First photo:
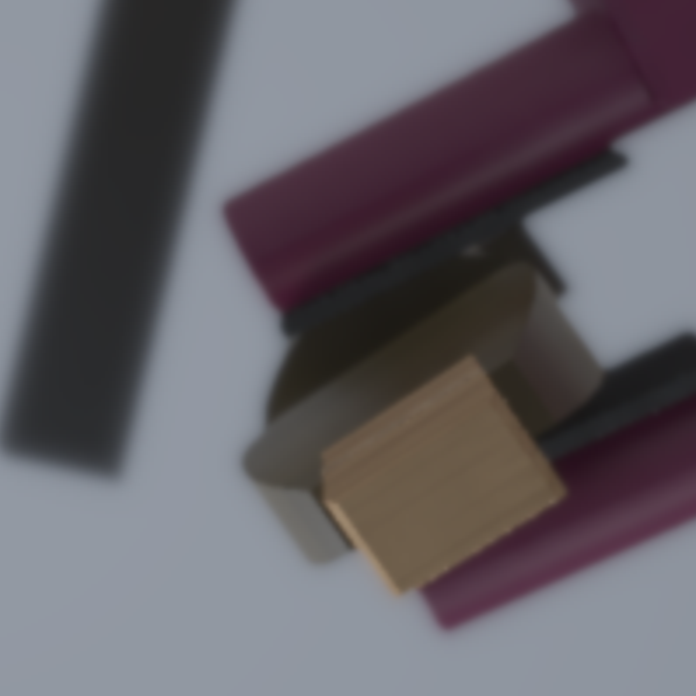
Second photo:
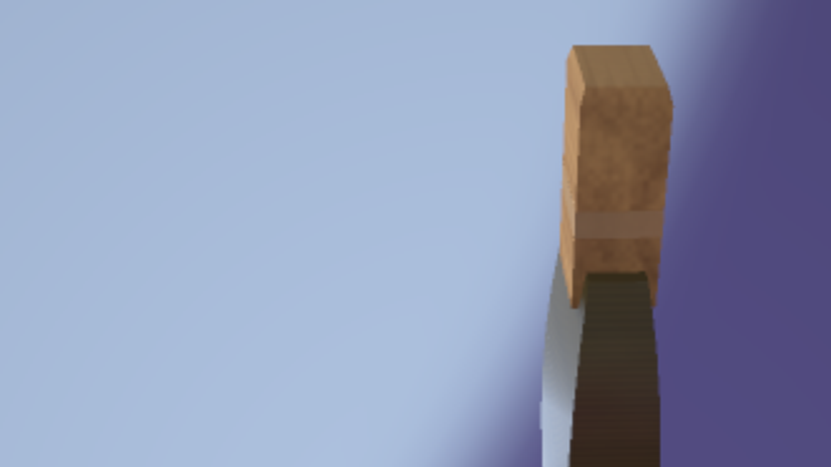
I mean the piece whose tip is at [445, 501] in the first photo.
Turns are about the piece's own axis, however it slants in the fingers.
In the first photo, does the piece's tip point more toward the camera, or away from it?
Toward
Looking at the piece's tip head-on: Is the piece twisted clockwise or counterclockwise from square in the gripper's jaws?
Counterclockwise
